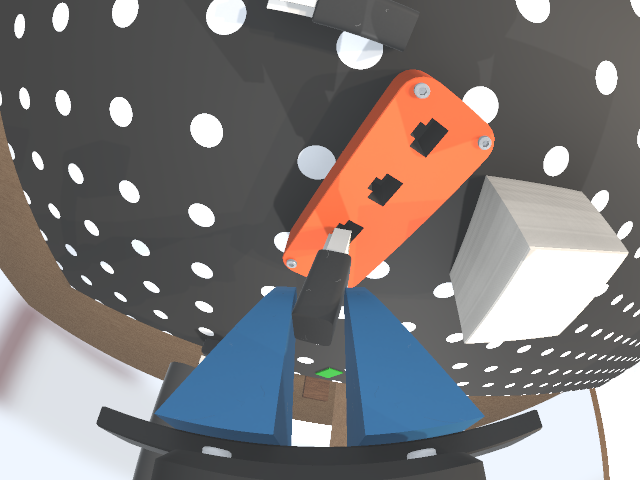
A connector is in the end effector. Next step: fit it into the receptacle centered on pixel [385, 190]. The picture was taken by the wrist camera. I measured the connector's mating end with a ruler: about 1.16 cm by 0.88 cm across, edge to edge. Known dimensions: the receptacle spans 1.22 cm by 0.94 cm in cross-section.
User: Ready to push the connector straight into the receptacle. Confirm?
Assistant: Not yet. Tilt the connector's back end 8° right and 5° away from the camera, pivoting on its leading end. Twist it 28° clockwise, as seen from its back end. Shift the connector 16.2 mm right and 22.0 mm towards the camera. Then guide it straight in.
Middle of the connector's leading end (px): (342, 240)
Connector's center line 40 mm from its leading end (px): (314, 321)
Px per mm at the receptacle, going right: 2.8
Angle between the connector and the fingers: 15°
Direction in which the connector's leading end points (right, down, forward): [0.26, -0.60, 0.76]
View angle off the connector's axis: 39°
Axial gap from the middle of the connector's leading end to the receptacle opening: 2.4 mm
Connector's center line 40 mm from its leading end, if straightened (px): (333, 329)
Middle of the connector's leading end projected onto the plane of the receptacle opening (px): (342, 236)
